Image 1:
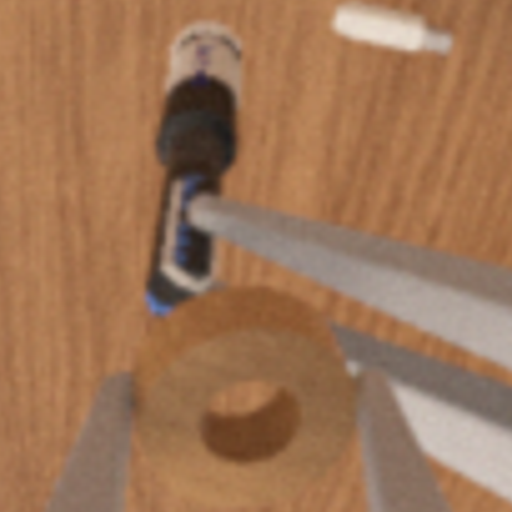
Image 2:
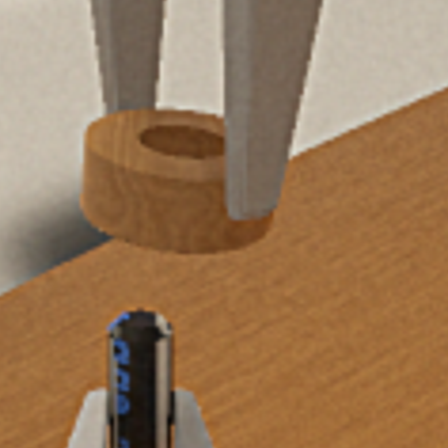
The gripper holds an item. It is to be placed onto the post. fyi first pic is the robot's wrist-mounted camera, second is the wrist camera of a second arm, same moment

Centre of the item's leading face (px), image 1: [237, 375]
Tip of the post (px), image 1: [179, 301]
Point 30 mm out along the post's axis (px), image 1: [167, 416]
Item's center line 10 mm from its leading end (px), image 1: [248, 417]
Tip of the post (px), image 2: [140, 318]
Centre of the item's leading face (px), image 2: [176, 209]
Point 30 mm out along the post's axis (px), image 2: [140, 147]
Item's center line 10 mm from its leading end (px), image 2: [183, 149]
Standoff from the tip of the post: 21.8 mm
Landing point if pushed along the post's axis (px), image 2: [174, 337]
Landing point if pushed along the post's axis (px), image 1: [239, 295]
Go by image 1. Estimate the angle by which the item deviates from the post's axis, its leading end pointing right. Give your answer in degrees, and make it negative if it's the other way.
-9.9
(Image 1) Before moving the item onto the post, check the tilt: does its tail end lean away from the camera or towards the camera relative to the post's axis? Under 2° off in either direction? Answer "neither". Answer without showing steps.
neither
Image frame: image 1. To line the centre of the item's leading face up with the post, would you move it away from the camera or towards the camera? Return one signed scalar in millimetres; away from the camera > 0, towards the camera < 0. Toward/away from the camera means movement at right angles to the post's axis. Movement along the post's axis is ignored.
+2.0
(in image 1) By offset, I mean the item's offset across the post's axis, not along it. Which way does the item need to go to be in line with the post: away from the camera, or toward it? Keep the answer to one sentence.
It needs to go away from the camera.
